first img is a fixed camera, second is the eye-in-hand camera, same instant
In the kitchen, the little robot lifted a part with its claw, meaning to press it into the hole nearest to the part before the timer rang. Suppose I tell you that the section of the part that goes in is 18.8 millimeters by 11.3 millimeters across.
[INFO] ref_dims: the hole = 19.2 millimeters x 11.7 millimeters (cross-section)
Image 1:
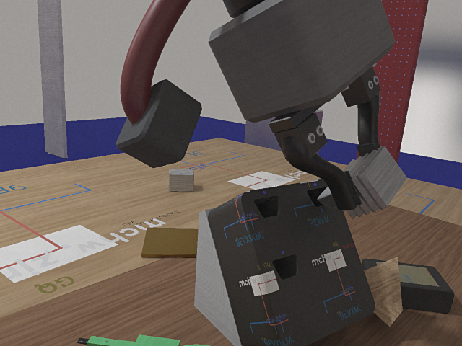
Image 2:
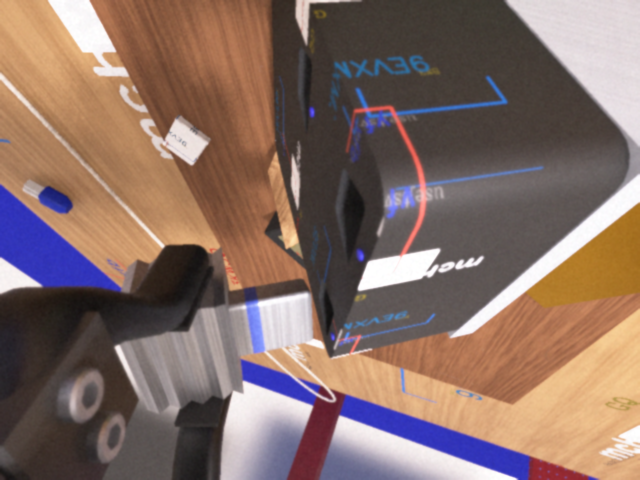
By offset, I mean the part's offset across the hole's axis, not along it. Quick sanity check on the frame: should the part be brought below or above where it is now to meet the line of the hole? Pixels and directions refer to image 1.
Above
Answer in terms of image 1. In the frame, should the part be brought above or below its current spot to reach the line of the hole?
Above
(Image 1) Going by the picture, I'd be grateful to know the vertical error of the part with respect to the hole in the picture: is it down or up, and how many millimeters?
Down, 2.7 mm
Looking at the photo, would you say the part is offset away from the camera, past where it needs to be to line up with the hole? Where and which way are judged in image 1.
Yes
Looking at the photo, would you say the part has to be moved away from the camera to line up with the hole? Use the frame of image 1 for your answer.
No
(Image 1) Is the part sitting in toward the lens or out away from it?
out
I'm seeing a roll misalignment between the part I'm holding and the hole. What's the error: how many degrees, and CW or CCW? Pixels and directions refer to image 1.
26° CCW
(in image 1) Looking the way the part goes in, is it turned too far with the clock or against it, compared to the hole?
Against it
